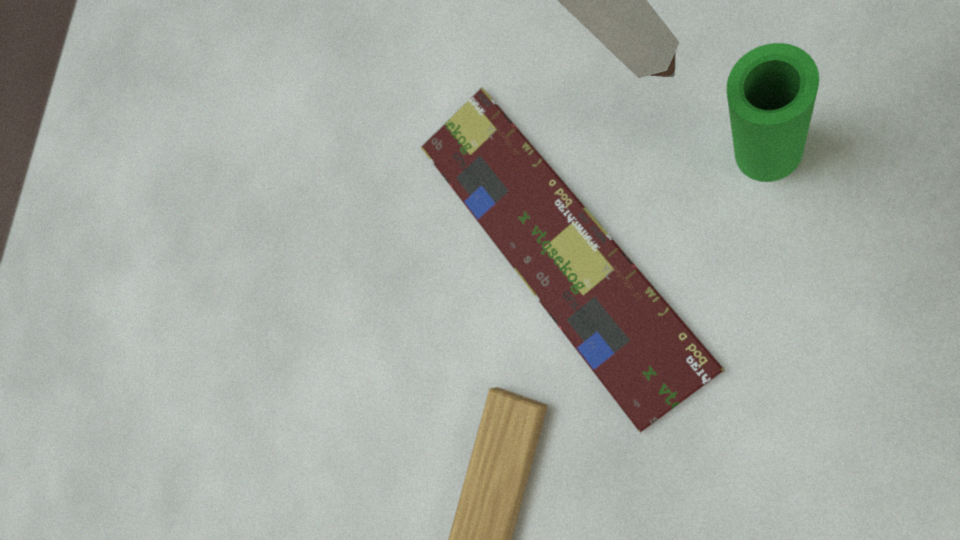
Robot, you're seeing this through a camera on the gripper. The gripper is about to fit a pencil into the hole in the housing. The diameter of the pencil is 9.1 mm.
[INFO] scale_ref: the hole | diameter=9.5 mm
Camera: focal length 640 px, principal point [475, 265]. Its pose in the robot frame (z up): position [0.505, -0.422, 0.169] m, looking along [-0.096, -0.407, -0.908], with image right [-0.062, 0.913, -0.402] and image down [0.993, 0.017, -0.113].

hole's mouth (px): [771, 83]
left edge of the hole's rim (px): [743, 89]
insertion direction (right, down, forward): [0.40, 0.11, 0.91]
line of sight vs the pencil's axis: 27°
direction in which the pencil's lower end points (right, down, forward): [0.56, 0.09, 0.82]
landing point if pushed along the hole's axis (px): [681, 102]
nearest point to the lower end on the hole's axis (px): [773, 52]
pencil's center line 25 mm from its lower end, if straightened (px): [649, 4]
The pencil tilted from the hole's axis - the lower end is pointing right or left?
right
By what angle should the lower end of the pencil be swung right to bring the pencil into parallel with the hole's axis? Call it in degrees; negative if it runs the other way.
-10
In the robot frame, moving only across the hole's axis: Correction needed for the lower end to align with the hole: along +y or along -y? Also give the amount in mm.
+y, 15.7 mm
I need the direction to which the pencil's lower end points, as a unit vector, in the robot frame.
[-0.02, 0.18, -0.98]
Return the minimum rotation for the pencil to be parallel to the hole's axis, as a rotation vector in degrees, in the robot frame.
[-10, -1, 0]
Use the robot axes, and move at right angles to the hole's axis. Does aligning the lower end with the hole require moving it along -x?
yes
